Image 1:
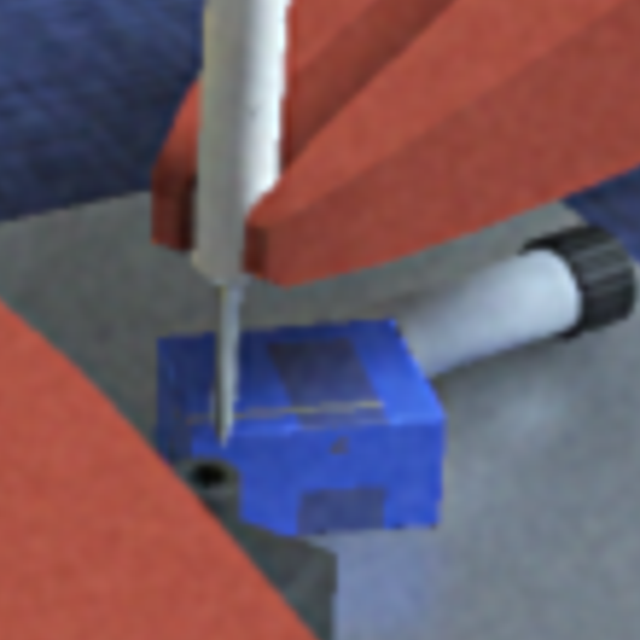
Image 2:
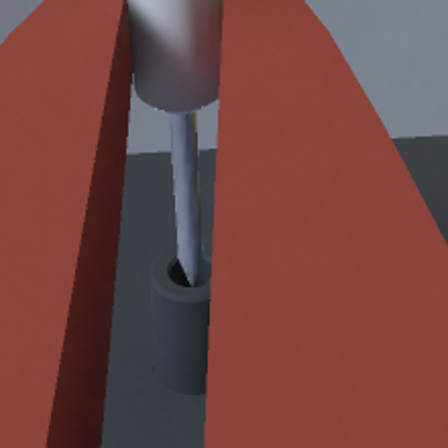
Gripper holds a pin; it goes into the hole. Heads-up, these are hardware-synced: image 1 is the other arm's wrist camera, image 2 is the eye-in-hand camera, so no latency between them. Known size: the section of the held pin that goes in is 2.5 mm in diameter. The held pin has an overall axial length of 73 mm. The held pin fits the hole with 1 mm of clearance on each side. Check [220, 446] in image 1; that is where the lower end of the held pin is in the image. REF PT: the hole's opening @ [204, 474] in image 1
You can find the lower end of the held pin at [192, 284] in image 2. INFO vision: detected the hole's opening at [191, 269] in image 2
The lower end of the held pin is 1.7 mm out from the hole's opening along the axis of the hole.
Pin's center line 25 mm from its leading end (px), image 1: [230, 270]
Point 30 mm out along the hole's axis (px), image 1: [207, 264]
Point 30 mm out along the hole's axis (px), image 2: [183, 32]
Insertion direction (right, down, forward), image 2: [0.00, 0.88, 0.47]
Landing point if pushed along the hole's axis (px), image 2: [193, 297]
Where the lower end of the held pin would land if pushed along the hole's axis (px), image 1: [220, 457]
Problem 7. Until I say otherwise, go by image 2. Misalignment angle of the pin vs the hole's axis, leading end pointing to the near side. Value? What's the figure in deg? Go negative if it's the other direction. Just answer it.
-2
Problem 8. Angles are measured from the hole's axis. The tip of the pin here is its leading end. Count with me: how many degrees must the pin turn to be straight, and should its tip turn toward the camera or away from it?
2 degrees, toward the camera.
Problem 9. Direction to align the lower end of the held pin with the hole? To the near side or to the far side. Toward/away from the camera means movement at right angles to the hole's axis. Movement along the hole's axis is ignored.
Far side
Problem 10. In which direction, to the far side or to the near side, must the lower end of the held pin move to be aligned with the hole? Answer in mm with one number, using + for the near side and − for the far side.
-4.2
